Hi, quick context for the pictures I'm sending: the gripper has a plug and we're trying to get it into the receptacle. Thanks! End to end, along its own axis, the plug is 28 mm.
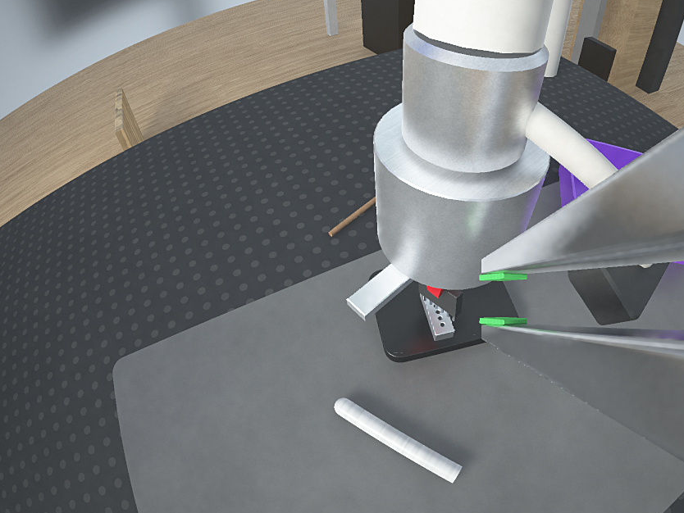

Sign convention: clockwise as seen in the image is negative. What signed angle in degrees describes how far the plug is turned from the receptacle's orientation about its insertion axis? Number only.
32
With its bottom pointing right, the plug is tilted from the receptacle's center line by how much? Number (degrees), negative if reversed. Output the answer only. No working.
4
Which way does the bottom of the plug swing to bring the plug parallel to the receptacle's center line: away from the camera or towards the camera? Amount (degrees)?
away, 6°
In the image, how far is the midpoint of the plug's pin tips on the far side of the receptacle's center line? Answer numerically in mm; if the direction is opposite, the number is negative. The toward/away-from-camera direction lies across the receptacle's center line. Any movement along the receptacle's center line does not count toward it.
-3.0
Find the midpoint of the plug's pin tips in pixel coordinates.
(439, 309)
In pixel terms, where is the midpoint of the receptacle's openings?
(437, 308)
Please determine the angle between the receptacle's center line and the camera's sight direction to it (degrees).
32°
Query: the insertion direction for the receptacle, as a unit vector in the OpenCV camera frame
[-0.01, 0.60, 0.80]
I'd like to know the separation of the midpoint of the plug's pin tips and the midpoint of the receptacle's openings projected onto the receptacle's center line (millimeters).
3.9 mm
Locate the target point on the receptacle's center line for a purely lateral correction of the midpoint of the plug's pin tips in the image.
(437, 305)
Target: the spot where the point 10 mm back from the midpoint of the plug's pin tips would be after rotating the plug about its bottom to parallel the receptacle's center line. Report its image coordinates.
(440, 301)
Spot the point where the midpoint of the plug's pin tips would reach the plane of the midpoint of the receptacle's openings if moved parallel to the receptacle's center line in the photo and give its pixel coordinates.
(438, 312)
